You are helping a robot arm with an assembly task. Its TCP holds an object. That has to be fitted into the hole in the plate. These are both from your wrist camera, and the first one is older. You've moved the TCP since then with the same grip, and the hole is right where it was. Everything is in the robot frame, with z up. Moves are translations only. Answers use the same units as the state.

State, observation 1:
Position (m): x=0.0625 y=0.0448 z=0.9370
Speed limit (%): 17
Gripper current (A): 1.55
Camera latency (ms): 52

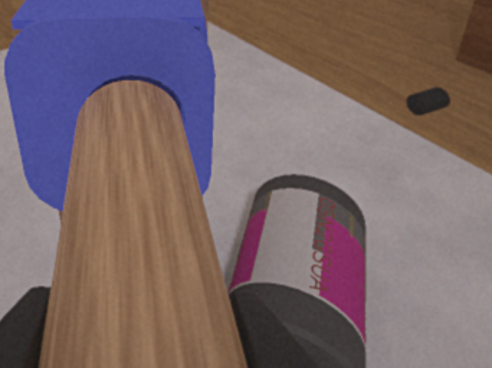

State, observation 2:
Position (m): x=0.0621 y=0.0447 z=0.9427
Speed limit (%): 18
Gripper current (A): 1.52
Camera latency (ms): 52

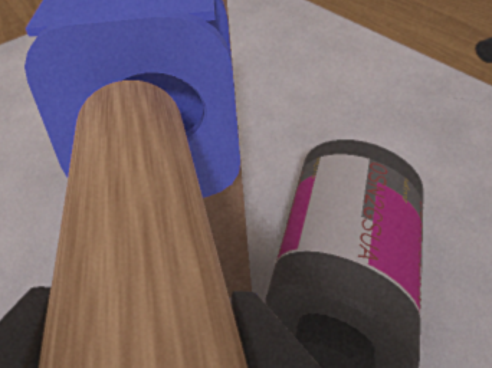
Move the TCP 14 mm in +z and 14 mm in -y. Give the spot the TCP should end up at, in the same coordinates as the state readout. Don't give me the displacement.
x=0.0621 y=0.0307 z=0.9567
